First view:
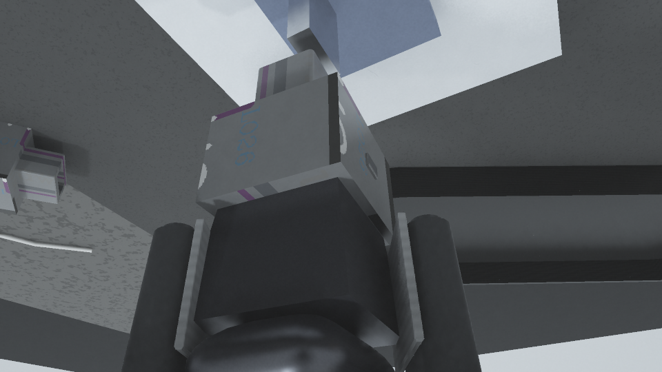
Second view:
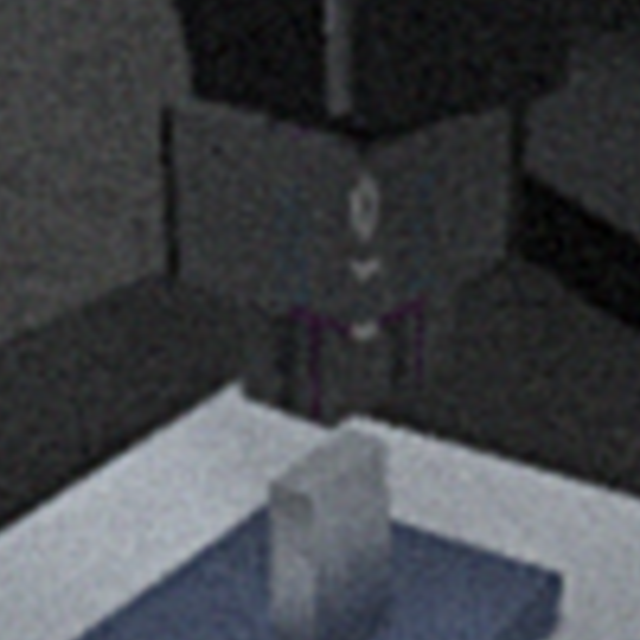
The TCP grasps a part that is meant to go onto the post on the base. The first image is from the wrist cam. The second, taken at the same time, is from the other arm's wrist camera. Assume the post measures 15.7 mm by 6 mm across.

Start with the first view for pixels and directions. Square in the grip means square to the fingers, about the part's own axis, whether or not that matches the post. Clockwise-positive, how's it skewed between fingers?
-23.0°
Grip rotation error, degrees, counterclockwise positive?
+23.0°
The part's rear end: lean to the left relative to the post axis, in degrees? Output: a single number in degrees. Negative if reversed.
0.7
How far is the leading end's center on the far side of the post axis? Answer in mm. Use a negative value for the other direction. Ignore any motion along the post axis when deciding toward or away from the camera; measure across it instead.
1.7
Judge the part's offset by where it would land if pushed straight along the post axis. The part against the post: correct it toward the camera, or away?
toward the camera
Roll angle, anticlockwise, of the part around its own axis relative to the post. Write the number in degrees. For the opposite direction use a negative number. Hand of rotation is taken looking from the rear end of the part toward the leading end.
-3.7
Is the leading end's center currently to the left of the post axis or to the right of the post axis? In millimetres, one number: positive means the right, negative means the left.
-1.5
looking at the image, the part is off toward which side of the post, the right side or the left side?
the left side
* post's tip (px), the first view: (314, 57)
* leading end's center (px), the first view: (308, 94)
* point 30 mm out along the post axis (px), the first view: (315, 153)
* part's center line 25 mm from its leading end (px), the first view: (306, 183)
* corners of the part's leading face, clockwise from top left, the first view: (257, 68), (312, 46), (353, 117), (305, 132)
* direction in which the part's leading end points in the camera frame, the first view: [-0.02, -0.83, 0.56]
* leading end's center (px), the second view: (347, 377)
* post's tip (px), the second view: (329, 460)
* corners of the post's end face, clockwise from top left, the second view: (269, 482), (346, 427), (388, 440), (312, 496)
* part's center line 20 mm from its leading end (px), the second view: (347, 213)
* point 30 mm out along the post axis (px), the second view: (324, 220)
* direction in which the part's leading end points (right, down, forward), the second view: [0.05, 0.91, 0.40]
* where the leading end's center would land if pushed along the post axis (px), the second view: (349, 463)
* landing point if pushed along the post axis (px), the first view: (308, 63)
